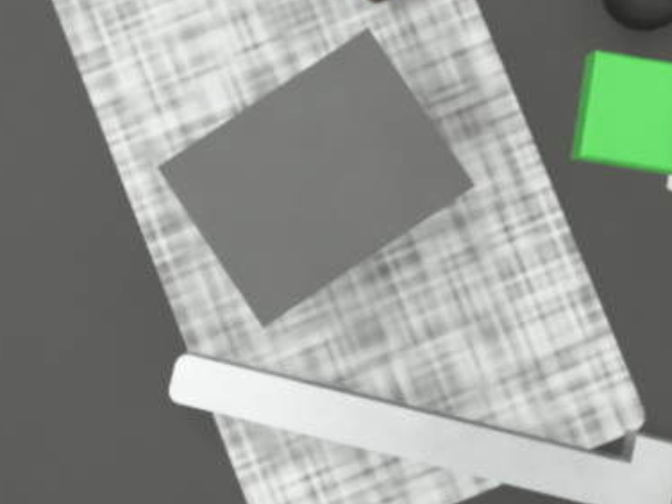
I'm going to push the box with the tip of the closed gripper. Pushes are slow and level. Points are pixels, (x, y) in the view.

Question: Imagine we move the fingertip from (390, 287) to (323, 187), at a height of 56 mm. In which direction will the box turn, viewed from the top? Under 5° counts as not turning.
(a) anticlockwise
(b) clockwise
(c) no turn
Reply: c
